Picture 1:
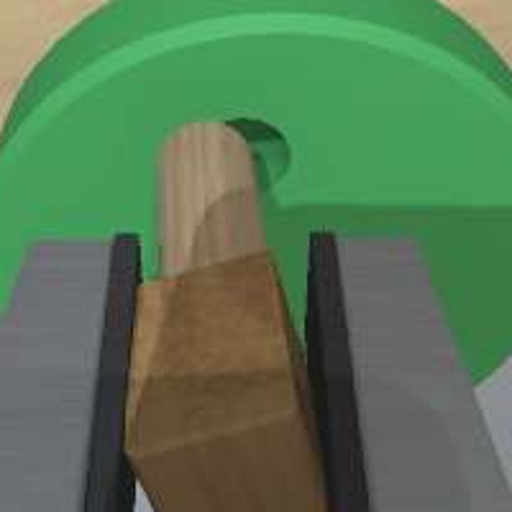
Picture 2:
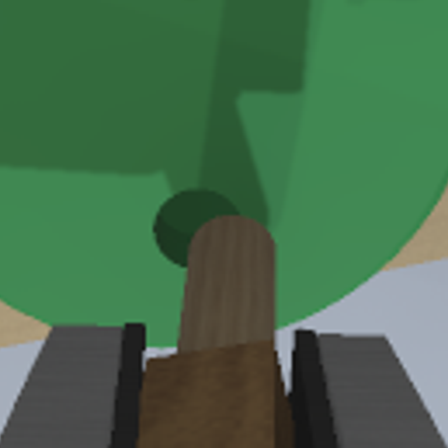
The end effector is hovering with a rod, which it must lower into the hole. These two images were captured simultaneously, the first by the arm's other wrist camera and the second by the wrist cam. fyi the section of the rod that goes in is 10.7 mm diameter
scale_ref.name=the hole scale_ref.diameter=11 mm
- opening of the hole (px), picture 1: (243, 157)
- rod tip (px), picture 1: (205, 163)
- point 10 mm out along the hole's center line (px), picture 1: (245, 212)
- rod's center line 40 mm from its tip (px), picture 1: (227, 414)
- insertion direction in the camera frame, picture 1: [-0.07, -0.62, 0.78]
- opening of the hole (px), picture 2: (197, 229)
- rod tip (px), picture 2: (232, 253)
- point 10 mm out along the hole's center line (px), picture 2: (198, 265)
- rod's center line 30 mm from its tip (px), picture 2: (223, 411)
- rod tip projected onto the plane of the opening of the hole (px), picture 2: (232, 242)
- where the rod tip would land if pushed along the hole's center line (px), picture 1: (205, 147)
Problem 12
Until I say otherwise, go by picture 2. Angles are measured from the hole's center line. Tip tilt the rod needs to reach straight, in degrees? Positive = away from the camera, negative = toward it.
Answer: +5°
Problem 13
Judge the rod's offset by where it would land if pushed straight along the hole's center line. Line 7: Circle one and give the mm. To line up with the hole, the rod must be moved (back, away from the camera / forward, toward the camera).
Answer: Forward, toward the camera, 2 mm
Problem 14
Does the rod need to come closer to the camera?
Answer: Yes.
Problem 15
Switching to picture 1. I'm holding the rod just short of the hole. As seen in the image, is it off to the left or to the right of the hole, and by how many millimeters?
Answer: To the left, 4 mm
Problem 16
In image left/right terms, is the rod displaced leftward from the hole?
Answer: Yes
